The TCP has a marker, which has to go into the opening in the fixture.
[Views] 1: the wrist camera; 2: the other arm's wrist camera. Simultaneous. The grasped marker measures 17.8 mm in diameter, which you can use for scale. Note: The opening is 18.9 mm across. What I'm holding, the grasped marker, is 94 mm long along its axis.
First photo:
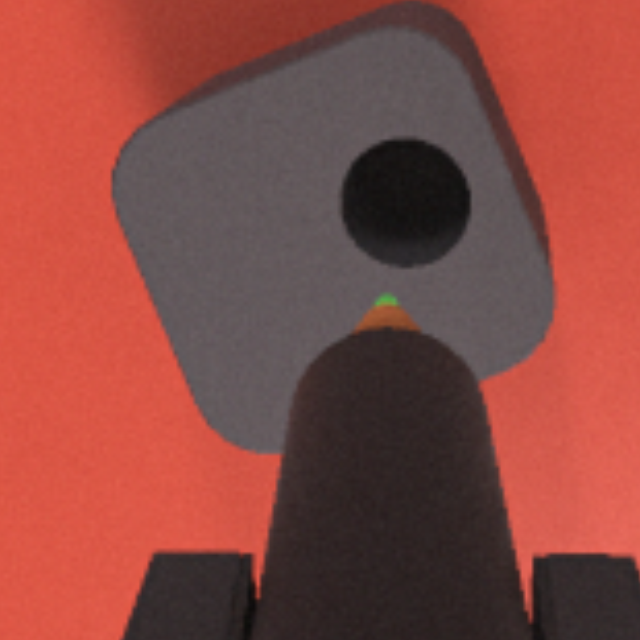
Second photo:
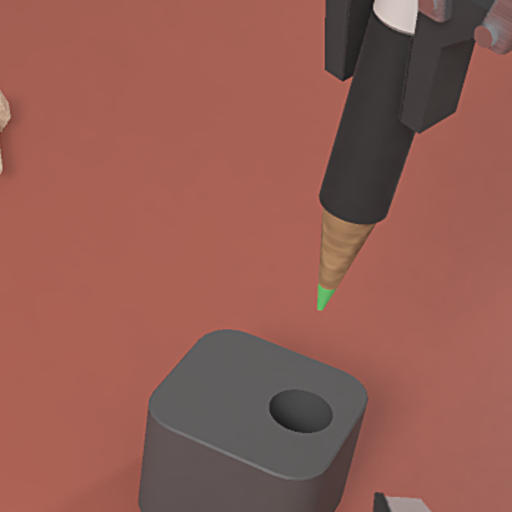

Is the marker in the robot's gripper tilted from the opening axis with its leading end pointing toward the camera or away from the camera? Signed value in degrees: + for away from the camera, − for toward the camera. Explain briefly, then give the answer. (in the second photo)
Leading end at [320, 308]
50 mm back along its center line: [369, 152]
If it were straight, that would be at [356, 144]
The difference has a component of 5.0 px toward the camera
At about 1.96 px/mm, that's 5.0 / 1.96 = 2.6 mm
Its rear end leans asin(2.6 / 50) = 3° that way, so its leading end points away from the camera
=> +3
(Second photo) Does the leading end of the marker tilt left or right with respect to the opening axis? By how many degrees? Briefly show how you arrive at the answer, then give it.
Leading end at [320, 308]
50 mm back along its center line: [369, 152]
If it were straight, that would be at [356, 144]
The difference has a component of 14.7 px right
At about 4.17 px/mm, that's 14.7 / 4.17 = 3.5 mm
Its rear end leans asin(3.5 / 50) = 4° that way, so its leading end points left
=> 4 degrees left
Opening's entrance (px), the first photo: [405, 202]
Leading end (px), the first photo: [386, 302]
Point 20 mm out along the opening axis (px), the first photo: [394, 240]
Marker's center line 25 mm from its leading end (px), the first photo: [387, 383]
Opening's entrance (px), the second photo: [300, 410]
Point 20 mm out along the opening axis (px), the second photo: [312, 358]
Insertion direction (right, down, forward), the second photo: [-0.09, 0.78, 0.62]
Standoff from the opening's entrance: 38.7 mm
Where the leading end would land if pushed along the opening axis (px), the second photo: [297, 414]
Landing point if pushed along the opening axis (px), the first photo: [409, 217]
